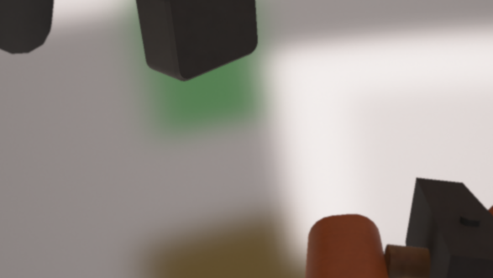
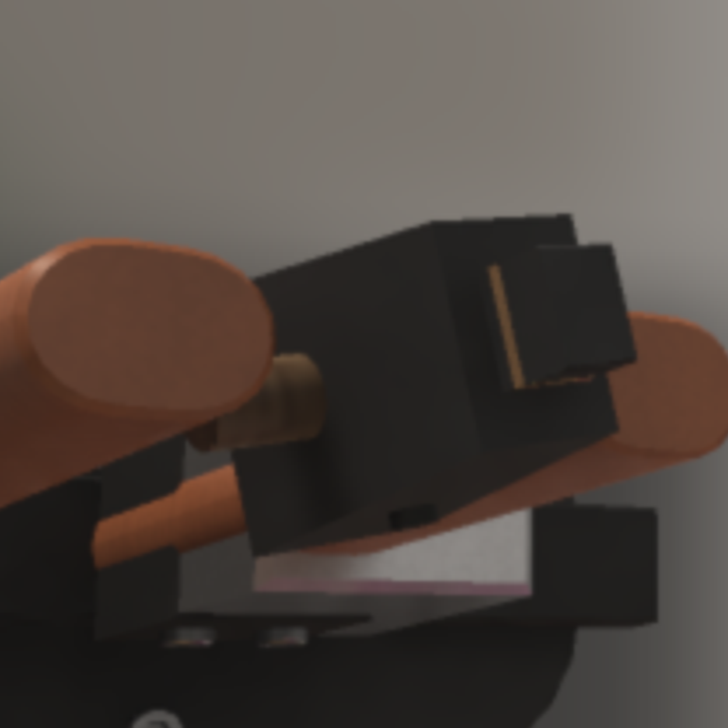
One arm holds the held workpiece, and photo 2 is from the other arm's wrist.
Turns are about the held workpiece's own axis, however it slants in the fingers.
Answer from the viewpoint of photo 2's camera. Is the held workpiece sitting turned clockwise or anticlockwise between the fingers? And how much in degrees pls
13° anticlockwise
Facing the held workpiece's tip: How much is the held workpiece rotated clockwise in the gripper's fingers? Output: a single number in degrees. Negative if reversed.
-13
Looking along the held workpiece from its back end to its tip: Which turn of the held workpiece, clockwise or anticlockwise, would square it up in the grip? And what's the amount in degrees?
13° anticlockwise
